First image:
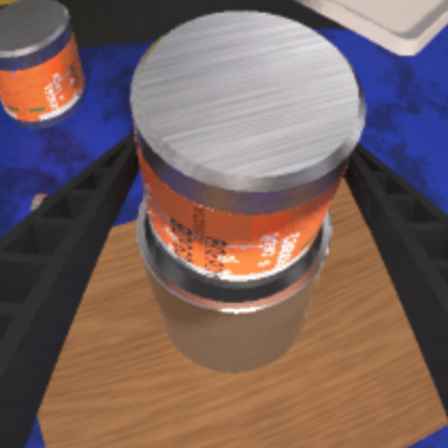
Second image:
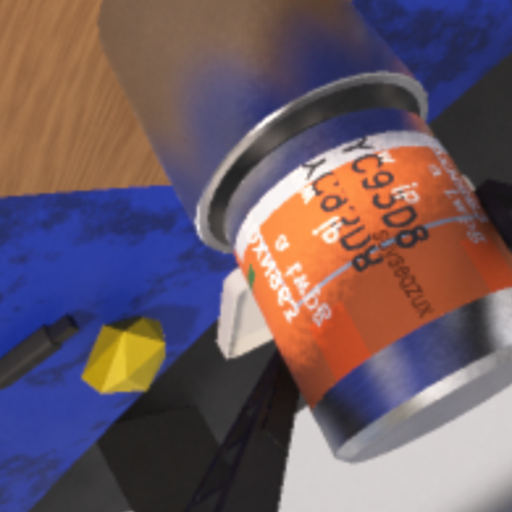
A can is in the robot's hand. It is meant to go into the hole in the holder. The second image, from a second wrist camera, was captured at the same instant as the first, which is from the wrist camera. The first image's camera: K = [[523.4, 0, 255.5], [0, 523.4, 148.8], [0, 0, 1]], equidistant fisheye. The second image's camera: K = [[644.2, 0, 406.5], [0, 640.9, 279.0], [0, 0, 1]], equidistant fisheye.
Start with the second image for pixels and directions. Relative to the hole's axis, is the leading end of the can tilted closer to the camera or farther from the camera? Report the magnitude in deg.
farther, 4°
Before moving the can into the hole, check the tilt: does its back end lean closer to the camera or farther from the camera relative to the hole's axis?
closer
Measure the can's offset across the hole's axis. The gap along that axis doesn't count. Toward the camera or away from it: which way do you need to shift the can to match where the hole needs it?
Toward
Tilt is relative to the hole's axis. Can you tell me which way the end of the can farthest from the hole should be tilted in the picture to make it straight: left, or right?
Right
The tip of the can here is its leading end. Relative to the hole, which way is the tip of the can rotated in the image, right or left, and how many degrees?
Right, 4 degrees
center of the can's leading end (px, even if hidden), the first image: (233, 210)
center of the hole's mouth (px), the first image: (233, 220)
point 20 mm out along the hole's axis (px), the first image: (234, 179)
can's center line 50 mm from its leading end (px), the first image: (248, 98)
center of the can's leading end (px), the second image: (327, 182)
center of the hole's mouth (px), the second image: (318, 172)
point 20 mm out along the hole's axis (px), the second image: (367, 244)
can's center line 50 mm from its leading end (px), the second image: (442, 383)
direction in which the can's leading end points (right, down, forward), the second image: [-0.48, -0.82, 0.31]
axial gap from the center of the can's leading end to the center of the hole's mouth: 2.5 mm
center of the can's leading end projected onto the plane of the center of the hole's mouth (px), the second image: (321, 174)
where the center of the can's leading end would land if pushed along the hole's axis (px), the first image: (233, 215)
